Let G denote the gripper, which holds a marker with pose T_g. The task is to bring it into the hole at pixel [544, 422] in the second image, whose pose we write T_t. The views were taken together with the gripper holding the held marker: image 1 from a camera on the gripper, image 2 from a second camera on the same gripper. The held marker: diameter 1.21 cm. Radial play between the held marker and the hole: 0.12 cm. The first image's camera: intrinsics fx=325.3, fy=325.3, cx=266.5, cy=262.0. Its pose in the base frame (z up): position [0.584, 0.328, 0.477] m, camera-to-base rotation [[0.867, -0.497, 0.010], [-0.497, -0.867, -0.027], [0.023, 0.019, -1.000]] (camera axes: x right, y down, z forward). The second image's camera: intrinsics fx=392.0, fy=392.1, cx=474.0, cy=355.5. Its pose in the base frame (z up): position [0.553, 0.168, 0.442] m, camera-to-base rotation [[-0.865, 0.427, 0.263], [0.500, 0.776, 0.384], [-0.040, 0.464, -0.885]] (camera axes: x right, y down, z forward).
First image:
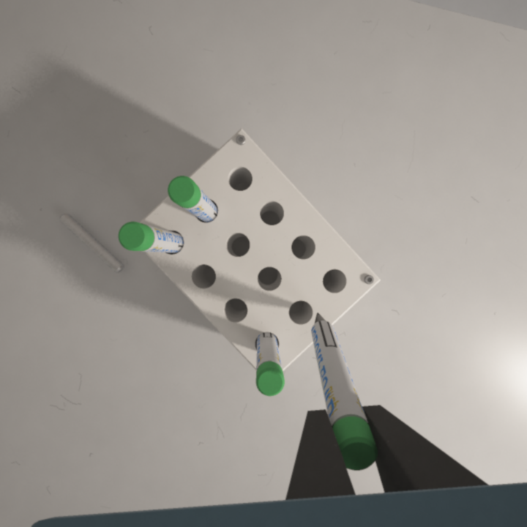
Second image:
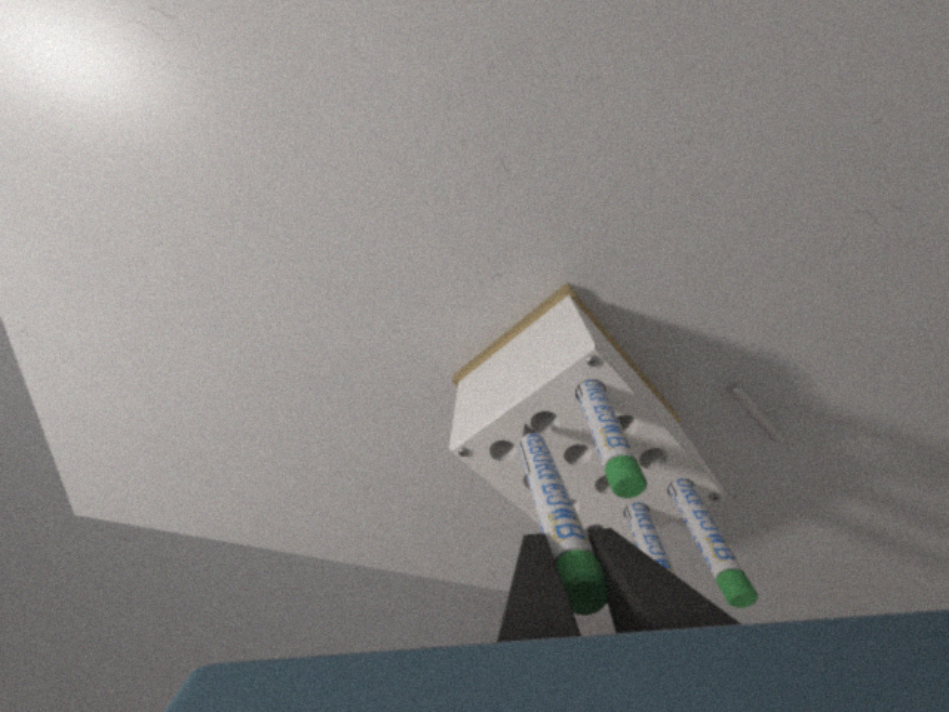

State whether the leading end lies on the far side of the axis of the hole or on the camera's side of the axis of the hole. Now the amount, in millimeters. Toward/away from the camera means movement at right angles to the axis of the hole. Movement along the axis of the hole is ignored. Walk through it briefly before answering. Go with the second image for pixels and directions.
The second image: leading end at (525, 424), hole at (544, 422)
The first image: leading end at (317, 313), hole at (300, 312)
Let g be the gap along the axis, d the offset away from the second image's camera, and s the offset to the right in the second image
s ≈ -9.5 mm
In the second image it looks -0.6 mm out along the axis: 0.61 g + 0.79 d + 0.03 s = -0.6
In the first image it looks 6.3 mm out along the axis: 0.21 g - 0.88 d - 0.42 s = 6.3
Solving: g = 2.2 mm, d = -2.1 mm
Final answer: Camera's side, 2.1 mm
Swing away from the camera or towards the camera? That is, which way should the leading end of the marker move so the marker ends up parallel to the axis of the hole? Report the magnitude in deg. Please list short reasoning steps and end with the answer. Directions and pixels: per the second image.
Leading end at (525, 424)
50 mm back along its center line: (544, 480)
If it were straight, that would be at (535, 505)
The difference has a component of 21.2 px towards the camera
At about 1.93 px/mm, that's 21.2 / 1.93 = 11.0 mm
Its rear end leans asin(11.0 / 50) = 13° that way, so its leading end points away from the camera
Final answer: Towards, 13°
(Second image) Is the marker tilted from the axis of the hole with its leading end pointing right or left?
Left
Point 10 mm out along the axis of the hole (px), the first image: (303, 315)
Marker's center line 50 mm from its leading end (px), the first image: (330, 359)
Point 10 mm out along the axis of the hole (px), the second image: (547, 435)
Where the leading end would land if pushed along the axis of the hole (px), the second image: (525, 421)
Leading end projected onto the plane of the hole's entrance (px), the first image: (317, 312)
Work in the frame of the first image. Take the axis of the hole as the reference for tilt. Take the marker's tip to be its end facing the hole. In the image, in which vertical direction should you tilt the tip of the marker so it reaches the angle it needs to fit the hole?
Down
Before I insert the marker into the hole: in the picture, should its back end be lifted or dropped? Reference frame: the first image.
Lifted
